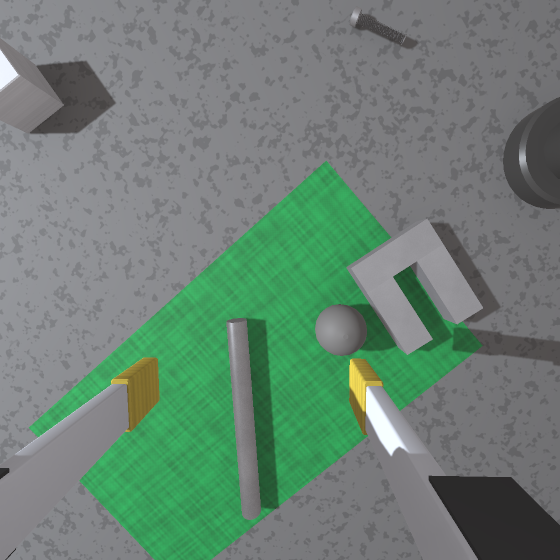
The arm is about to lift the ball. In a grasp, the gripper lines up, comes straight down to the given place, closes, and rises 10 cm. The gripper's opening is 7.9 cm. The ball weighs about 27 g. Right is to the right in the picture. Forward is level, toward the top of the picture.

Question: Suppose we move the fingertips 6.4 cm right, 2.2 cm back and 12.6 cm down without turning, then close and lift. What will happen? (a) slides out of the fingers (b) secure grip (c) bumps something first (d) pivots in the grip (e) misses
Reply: b

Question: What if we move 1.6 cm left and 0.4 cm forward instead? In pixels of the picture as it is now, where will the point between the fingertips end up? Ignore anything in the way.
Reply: (214, 369)

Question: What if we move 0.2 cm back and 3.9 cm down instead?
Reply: (262, 352)

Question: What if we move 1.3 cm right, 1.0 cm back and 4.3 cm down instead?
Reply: (285, 365)

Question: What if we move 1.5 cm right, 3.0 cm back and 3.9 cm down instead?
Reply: (289, 402)
